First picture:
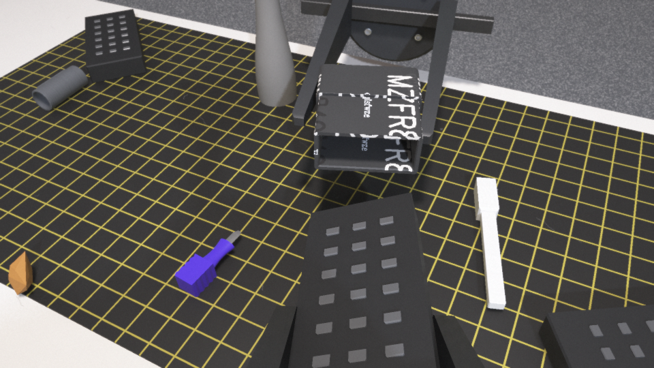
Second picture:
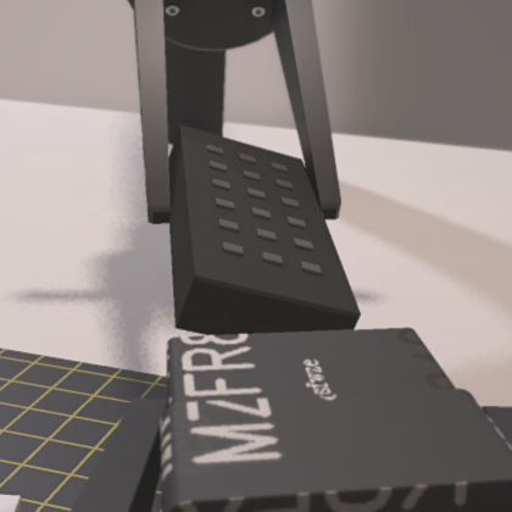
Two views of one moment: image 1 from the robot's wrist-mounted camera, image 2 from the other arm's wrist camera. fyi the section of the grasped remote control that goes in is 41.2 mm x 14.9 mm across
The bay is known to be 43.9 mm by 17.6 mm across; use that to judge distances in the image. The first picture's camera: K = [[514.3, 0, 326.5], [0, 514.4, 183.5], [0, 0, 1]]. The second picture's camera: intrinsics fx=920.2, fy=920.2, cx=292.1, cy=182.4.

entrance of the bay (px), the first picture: (367, 153)
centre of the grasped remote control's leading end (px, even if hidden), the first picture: (364, 216)
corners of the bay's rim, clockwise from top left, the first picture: (318, 136), (417, 140), (412, 170), (319, 165)
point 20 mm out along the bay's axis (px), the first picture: (366, 183)
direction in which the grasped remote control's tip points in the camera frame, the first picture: [0.06, -0.52, 0.85]
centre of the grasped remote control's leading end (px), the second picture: (270, 323)
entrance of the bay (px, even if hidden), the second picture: (292, 385)
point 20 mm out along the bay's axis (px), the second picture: (278, 343)
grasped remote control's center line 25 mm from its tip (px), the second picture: (257, 267)
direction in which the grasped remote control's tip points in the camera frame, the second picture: [0.15, 0.43, -0.89]
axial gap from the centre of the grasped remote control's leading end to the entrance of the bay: 37.0 mm
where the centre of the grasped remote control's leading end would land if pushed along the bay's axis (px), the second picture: (294, 396)
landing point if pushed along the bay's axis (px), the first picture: (365, 157)
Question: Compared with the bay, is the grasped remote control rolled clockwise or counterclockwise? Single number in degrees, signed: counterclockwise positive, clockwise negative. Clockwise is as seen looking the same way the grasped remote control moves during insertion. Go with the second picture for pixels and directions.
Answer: 17
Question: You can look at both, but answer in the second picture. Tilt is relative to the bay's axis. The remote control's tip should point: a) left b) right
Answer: b
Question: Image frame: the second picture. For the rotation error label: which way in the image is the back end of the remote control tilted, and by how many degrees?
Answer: Right, 4°
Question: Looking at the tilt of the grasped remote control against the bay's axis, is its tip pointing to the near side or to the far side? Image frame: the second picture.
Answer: far side
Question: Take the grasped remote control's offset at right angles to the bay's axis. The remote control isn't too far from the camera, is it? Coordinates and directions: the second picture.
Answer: Yes, it is.
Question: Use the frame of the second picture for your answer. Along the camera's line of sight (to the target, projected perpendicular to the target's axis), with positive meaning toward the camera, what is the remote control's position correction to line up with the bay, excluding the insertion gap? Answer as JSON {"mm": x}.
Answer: {"mm": 2.4}
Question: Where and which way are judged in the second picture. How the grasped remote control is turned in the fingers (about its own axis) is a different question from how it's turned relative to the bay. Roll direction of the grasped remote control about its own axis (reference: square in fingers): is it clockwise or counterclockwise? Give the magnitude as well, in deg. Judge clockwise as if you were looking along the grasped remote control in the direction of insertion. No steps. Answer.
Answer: 17° counterclockwise
